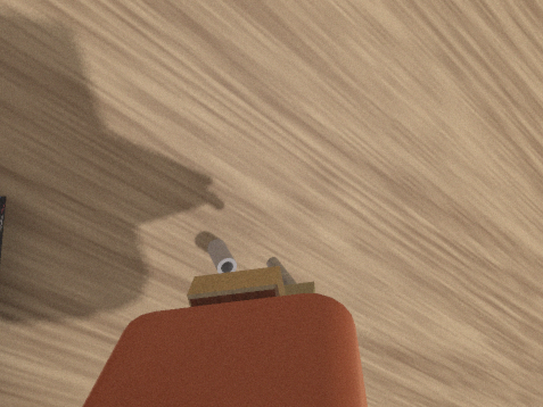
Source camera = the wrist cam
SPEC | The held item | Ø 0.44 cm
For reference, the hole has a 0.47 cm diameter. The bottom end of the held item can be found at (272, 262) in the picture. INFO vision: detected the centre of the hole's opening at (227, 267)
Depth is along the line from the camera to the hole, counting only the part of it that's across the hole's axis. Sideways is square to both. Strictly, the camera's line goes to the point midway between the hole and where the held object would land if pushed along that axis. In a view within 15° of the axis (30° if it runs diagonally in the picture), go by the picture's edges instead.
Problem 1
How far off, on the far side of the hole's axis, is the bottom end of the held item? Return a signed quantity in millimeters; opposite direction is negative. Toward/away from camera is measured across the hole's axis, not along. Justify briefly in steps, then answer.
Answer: Leading end at (272, 262), hole at (227, 267)
Gap along the axis ≈ 19.0 mm
Pushed straight in, it lands at (256, 240)
Its miss has a component of 6.6 px nearer to the camera
Scale that way ≈ 2.24 px/mm
Offset = 6.6 / 2.24 = 2.9 mm
=> -2.9
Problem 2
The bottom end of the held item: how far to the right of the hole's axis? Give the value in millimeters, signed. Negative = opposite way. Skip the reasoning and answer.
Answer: 14.6
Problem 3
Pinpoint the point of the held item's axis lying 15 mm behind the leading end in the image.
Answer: (287, 282)
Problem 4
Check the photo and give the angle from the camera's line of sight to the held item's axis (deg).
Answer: 34 degrees
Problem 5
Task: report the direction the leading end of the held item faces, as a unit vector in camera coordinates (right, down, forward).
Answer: [-0.43, -0.23, 0.87]
